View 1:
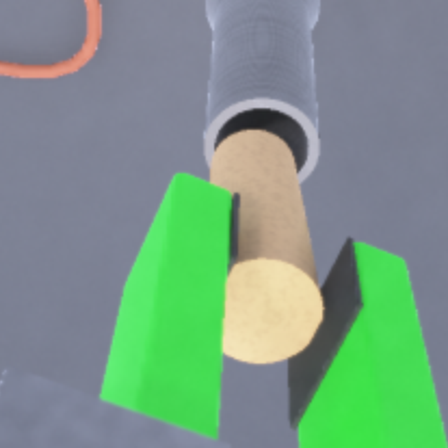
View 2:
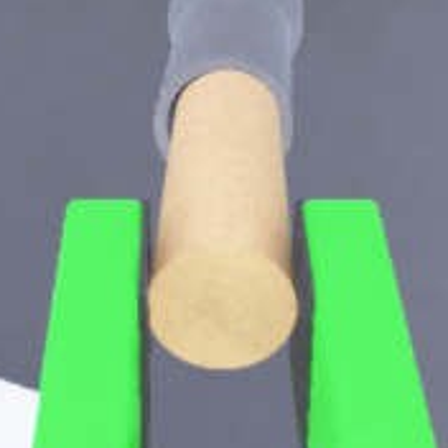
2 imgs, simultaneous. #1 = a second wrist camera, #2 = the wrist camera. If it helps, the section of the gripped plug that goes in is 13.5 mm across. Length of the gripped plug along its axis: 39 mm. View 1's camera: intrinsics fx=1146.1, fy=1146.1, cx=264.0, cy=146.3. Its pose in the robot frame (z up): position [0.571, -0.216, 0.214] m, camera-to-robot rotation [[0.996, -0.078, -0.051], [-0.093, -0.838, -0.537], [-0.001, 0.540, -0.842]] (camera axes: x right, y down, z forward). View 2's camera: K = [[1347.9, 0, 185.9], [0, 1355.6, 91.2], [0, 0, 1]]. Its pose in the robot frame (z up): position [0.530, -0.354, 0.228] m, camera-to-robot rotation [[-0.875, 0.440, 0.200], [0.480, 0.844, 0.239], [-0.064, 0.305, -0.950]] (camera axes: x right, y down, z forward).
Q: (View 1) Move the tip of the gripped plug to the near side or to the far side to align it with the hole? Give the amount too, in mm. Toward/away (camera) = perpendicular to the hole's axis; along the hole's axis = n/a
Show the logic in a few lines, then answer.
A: View 1: tip at (252, 168), hole at (261, 148)
View 2: tip at (227, 117), hole at (223, 125)
Let g be the gap along the axis, d the offset away from view 1's camera, and s the offset to the right in view 1
s ≈ -1.3 mm
In view 1 it looks 3.0 mm out along the axis: 0.54 g + 0.84 d + 0.01 s = 3.0
In view 2 it looks -1.0 mm out along the axis: 0.33 g - 0.83 d + 0.45 s = -1.0
Solving: g = 3.0 mm, d = 1.7 mm
So: 1.7 mm to the near side
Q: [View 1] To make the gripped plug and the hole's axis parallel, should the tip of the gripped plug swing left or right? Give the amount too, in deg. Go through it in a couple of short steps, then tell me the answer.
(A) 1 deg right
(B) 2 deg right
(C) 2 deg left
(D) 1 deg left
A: Tip at (252, 168)
30 mm back along its center line: (259, 271)
If it were straight, that would be at (250, 300)
The difference has a component of 8.6 px right
At about 7.98 px/mm, that's 8.6 / 7.98 = 1.1 mm
Its rear end leans asin(1.1 / 30) = 2° that way, so its tip points left
So: B
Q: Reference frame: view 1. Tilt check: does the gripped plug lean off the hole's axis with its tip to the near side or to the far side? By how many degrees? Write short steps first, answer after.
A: Tip at (252, 168)
30 mm back along its center line: (259, 271)
If it were straight, that would be at (250, 300)
The difference has a component of 27.1 px to the near side
At about 6.2 px/mm, that's 27.1 / 6.2 = 4.4 mm
Its rear end leans asin(4.4 / 30) = 8° that way, so its tip points to the far side
So: 8 deg to the far side
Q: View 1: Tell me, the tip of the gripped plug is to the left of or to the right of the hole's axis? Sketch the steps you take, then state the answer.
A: Tip at (252, 168), hole at (261, 148)
Gap along the axis ≈ 2.9 mm
Pushed straight in, it lands at (253, 157)
Its miss has a component of 8.6 px left
Scale that way ≈ 6.67 px/mm
Offset = 8.6 / 6.67 = 1.3 mm
So: Left
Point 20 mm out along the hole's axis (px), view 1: (261, 228)
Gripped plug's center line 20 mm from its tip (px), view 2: (224, 203)
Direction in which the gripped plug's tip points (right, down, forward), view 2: [0.04, -0.44, 0.90]
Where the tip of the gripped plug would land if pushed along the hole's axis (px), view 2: (227, 110)
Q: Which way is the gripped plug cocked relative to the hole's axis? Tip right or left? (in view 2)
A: Left
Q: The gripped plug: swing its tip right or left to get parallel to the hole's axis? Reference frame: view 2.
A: Right
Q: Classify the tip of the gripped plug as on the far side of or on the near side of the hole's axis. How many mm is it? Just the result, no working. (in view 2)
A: 2.1 mm to the near side
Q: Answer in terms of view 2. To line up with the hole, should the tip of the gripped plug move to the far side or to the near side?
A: Far side
